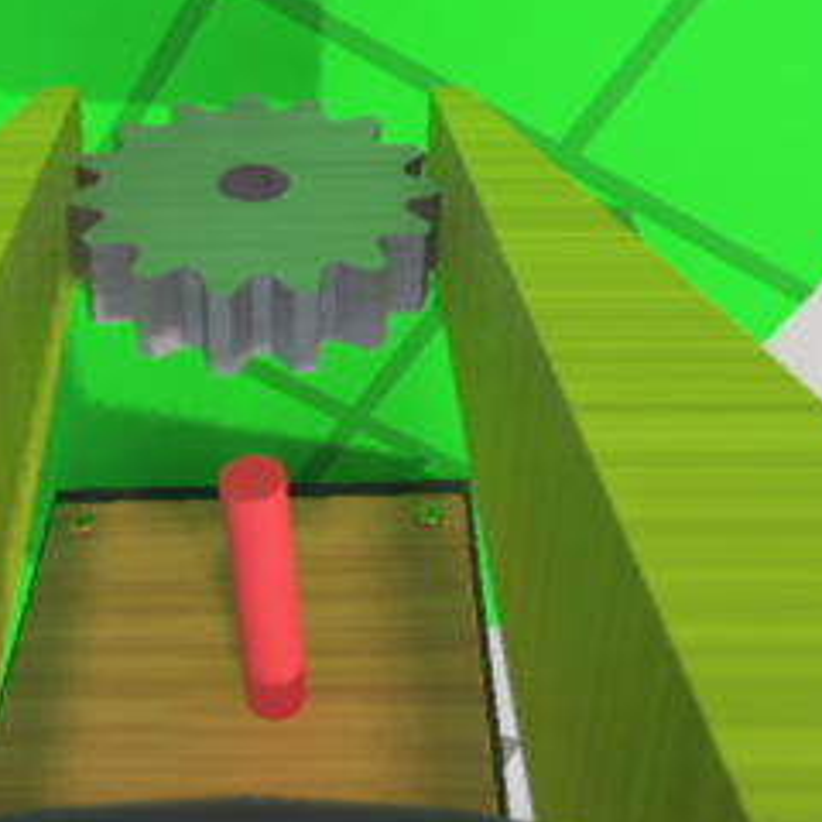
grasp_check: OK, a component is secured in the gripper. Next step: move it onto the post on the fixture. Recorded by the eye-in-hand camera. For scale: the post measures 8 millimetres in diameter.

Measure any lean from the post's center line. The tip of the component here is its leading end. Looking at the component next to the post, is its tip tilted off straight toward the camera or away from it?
Its tip is tilted off away from the camera.
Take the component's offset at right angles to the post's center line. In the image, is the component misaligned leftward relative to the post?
No
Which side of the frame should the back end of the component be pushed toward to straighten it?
Left
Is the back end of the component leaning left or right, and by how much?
Right, 5°
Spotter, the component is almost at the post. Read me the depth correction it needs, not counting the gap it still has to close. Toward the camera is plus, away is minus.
+10.5 mm
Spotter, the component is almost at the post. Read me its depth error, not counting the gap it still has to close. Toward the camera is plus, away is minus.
-10.5 mm
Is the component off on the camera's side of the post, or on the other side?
the other side
